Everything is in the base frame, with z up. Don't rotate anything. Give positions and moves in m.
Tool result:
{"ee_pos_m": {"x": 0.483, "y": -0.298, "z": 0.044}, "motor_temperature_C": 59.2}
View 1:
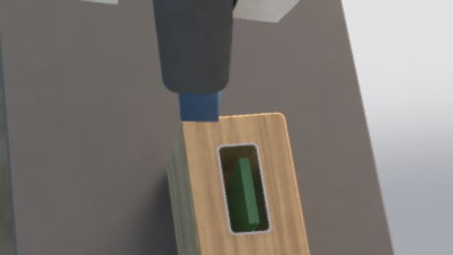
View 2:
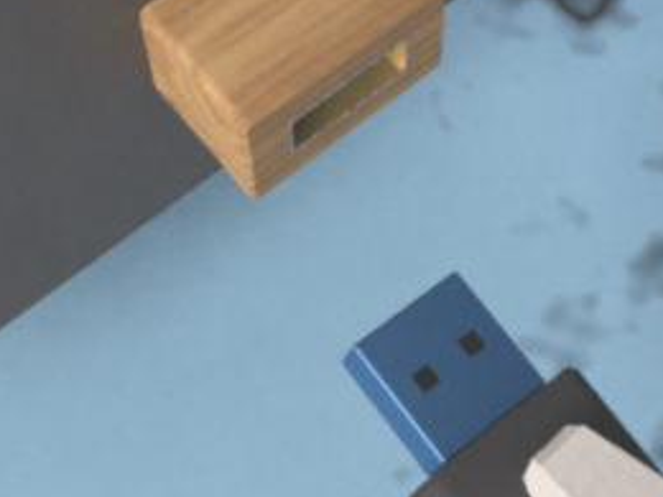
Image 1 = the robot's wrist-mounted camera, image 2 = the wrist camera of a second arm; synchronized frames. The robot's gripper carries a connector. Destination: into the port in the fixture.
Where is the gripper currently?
{"x": 0.483, "y": -0.298, "z": 0.044}

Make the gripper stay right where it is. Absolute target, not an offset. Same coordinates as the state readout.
{"x": 0.483, "y": -0.298, "z": 0.044}
